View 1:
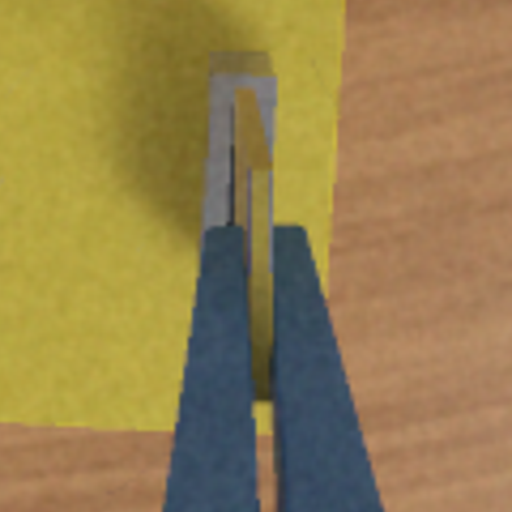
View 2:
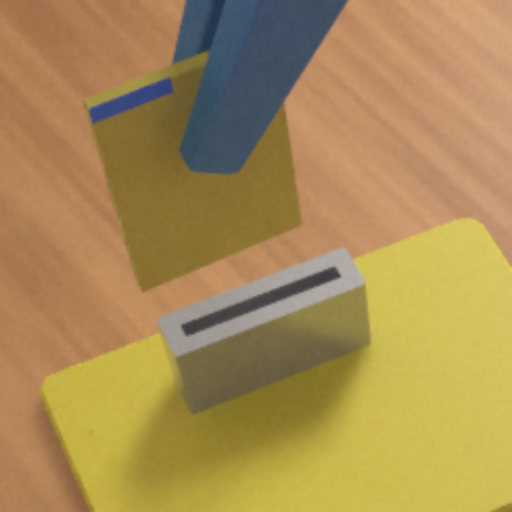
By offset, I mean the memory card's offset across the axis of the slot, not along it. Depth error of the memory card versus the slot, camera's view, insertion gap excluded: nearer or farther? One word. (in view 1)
nearer
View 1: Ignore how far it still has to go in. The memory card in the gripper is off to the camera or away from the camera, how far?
To the camera, 4.4 mm.
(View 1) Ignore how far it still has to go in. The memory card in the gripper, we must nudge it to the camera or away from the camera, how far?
Away from the camera, 4.4 mm.
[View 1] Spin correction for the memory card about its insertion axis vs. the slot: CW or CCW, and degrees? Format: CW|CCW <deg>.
CW 3
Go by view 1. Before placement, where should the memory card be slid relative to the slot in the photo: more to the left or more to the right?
It should be slid more to the left.
